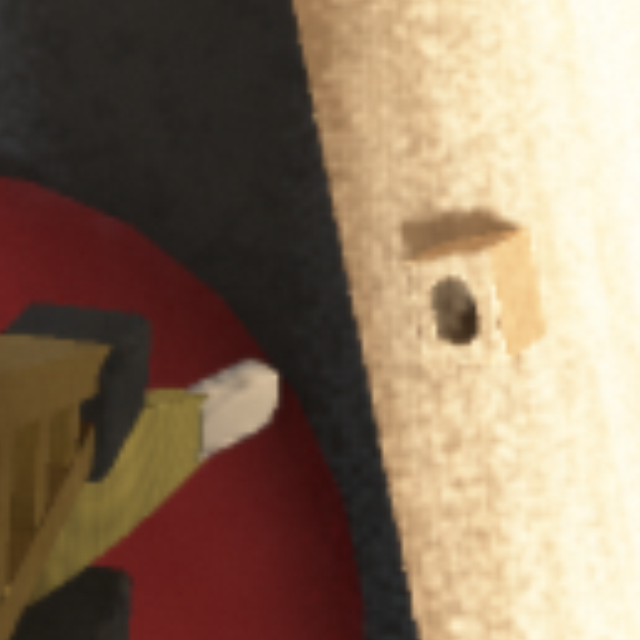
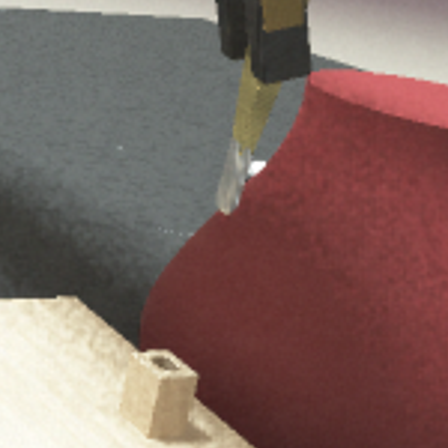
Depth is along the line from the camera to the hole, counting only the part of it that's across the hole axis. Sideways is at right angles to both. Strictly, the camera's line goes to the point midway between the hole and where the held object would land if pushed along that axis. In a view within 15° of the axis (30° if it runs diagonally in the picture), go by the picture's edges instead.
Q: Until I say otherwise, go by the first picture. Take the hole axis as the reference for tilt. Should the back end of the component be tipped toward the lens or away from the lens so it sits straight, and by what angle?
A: Toward the lens, 3°
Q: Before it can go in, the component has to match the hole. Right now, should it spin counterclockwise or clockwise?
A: counterclockwise
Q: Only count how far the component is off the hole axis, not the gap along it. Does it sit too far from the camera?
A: Yes.
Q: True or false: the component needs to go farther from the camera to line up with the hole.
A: False
